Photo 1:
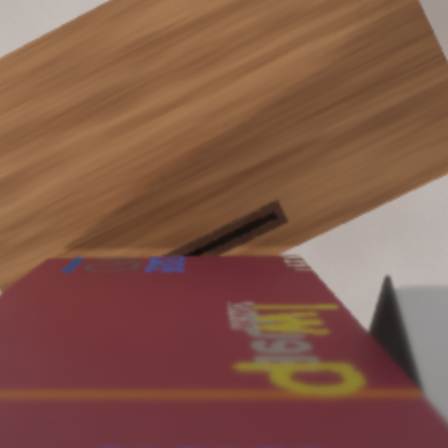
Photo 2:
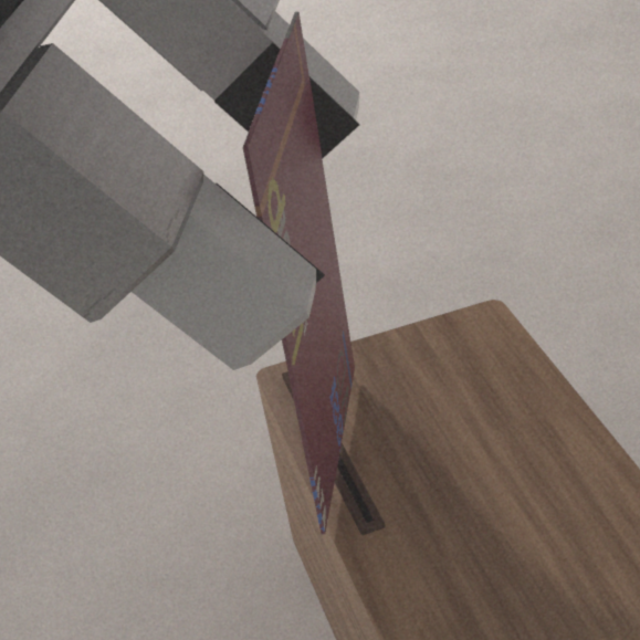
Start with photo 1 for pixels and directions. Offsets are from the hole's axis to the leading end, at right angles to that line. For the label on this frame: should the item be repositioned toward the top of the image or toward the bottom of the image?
Bottom

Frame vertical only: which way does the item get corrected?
Toward the bottom

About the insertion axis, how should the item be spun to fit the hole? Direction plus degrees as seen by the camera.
CCW 25.2°

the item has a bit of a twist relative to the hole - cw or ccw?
cw

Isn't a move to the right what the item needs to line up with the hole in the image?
No

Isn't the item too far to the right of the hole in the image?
Yes

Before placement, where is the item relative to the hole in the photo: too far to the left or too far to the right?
It's too far to the right.
